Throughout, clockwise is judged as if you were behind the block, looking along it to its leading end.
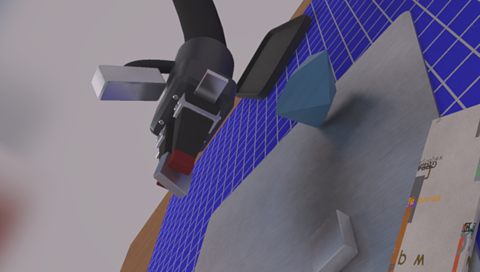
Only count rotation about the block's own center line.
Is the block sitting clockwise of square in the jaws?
no
